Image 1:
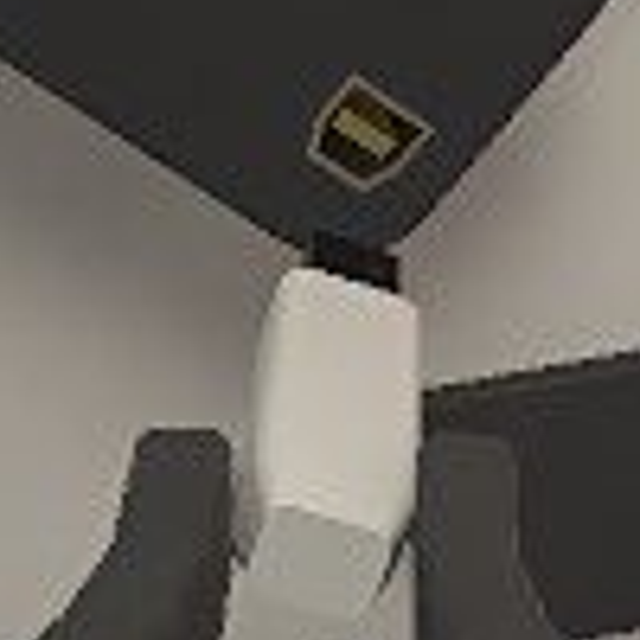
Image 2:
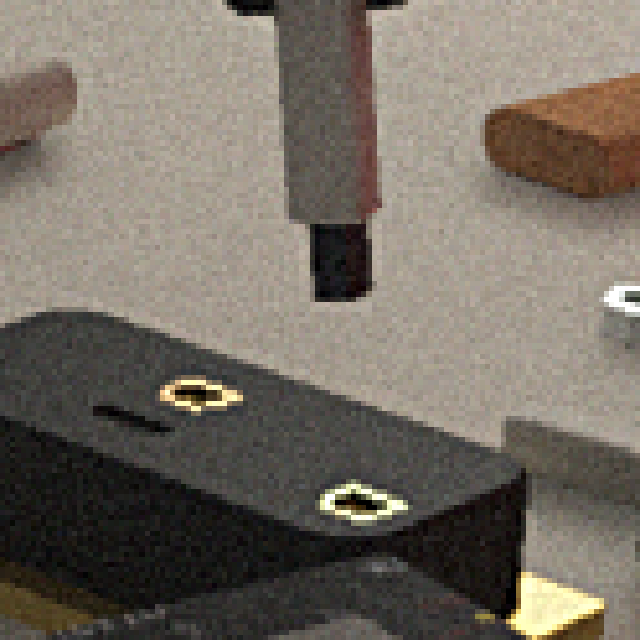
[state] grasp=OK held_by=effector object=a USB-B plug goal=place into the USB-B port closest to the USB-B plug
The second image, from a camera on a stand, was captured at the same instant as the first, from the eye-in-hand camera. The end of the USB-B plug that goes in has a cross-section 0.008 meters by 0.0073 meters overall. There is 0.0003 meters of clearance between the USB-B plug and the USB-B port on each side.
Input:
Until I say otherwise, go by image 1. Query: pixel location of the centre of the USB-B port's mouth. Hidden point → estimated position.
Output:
(364, 137)
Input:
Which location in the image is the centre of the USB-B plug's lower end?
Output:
(344, 277)
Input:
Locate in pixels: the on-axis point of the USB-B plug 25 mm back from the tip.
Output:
(333, 396)
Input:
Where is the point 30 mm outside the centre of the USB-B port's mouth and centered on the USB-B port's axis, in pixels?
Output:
(396, 277)
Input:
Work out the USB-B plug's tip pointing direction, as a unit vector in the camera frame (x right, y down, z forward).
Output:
[0.00, -0.39, 0.92]
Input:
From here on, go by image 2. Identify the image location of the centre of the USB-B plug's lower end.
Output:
(339, 296)
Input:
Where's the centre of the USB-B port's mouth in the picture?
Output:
(359, 504)
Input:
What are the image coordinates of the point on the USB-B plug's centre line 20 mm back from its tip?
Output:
(331, 161)
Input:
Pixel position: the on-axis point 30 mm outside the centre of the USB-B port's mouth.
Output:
(371, 310)
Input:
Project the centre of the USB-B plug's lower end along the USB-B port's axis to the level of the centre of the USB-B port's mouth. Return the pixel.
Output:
(326, 499)
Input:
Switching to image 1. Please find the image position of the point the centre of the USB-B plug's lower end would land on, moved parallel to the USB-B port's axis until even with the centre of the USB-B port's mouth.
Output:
(315, 130)
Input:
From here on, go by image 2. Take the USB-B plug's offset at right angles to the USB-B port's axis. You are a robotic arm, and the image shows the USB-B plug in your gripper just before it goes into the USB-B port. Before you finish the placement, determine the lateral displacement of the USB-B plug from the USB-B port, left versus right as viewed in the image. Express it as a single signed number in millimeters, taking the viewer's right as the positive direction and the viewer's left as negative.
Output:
-4.8 mm
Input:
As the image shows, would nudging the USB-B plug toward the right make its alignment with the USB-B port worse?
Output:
No
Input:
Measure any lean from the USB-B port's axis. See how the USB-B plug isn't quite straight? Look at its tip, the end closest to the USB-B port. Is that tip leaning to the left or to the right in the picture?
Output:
Right
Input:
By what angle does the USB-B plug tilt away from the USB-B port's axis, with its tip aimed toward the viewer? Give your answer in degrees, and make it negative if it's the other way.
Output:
+5
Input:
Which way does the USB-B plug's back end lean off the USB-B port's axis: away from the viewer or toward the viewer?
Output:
Away
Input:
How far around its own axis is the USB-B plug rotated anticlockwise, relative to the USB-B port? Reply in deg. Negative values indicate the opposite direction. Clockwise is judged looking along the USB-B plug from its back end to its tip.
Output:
+19
